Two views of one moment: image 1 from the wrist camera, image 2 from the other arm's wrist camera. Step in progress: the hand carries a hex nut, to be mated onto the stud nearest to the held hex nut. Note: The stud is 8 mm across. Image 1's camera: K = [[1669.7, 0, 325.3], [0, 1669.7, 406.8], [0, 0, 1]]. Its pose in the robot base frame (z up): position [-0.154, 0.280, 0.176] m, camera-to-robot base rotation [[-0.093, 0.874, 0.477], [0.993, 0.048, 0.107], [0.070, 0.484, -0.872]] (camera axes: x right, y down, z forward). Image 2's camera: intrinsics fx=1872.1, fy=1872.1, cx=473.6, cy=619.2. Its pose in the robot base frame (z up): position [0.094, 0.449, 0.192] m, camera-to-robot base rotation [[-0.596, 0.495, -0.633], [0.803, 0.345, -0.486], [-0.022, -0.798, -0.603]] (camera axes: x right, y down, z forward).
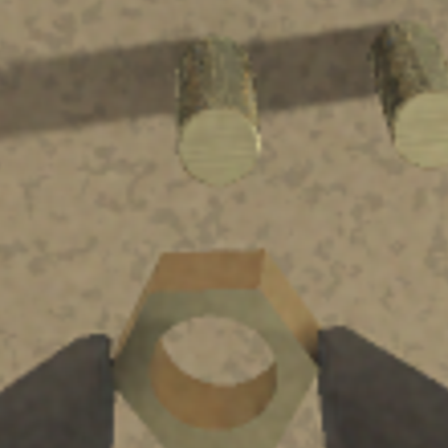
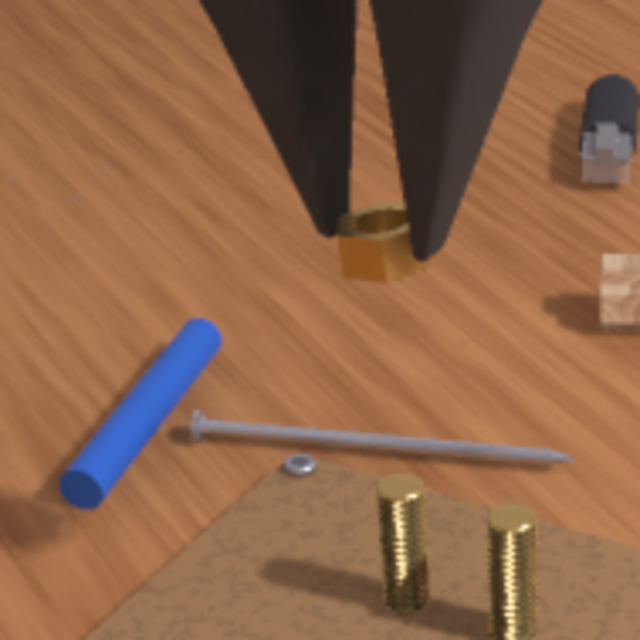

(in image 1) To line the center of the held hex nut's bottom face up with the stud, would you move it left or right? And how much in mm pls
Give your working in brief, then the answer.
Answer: Leading end at (221, 330), stud at (218, 148)
Gap along the axis ≈ 38.8 mm
Pushed straight on, it lands at (214, 145)
Its miss has a component of 3.8 px left
Scale that way ≈ 10.77 px/mm
Offset = 3.8 / 10.77 = 0.4 mm
=> 0.4 mm right

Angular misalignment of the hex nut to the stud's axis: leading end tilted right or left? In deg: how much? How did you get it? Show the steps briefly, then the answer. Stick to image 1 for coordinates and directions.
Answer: Leading end at (221, 330)
10 mm back along its center line: (208, 396)
If it were straight, that would be at (223, 396)
The difference has a component of 15.1 px left
At about 14.85 px/mm, that's 15.1 / 14.85 = 1.0 mm
Its tail end leans asin(1.0 / 10) = 6° that way, so its leading end points right
=> 6° right
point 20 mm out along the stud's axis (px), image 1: (222, 232)
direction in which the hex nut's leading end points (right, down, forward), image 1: [0.03, -0.48, 0.87]
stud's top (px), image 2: (400, 485)
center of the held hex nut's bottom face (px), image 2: (387, 264)
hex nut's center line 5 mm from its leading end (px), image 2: (382, 232)
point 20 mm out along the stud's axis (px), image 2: (394, 376)
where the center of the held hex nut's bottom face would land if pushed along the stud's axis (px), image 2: (399, 484)

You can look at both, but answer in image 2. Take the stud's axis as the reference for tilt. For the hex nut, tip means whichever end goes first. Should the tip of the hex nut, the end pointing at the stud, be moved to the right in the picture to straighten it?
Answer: No
